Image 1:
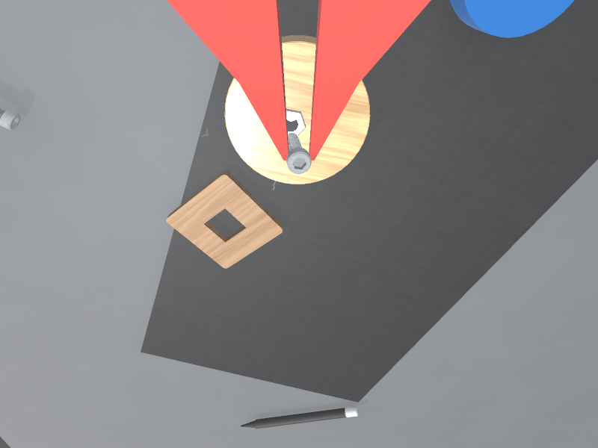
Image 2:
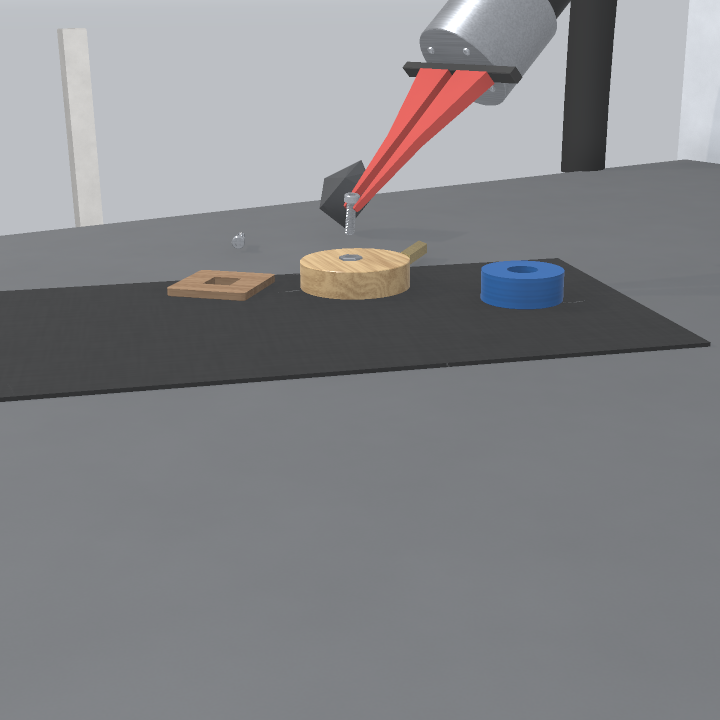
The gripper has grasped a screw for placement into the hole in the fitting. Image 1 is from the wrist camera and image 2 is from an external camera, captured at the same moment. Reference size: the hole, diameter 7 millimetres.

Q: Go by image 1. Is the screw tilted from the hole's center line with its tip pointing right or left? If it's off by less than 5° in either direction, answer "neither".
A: Left
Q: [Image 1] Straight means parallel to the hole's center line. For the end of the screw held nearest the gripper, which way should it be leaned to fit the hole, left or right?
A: left
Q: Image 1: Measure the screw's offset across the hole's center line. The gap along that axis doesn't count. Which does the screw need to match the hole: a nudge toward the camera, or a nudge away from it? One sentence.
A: It needs a nudge toward the camera.
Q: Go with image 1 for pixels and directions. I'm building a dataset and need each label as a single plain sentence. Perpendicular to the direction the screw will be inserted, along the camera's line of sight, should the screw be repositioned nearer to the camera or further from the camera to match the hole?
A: It should be repositioned nearer to the camera.
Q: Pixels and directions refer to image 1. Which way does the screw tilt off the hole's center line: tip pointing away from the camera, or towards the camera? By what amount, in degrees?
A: 0.8° away
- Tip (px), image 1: [291, 138]
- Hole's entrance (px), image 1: [290, 124]
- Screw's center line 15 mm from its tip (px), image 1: [296, 153]
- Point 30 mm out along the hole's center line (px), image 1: [289, 151]
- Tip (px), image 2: [349, 233]
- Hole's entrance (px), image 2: [350, 256]
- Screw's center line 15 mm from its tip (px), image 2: [351, 209]
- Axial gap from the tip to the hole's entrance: 14.3 mm
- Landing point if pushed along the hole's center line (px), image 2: [349, 256]
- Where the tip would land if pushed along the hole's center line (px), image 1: [292, 126]
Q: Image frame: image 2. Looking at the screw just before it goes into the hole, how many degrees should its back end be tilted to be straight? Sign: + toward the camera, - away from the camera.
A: -6.6°
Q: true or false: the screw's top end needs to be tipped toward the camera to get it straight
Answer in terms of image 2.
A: false
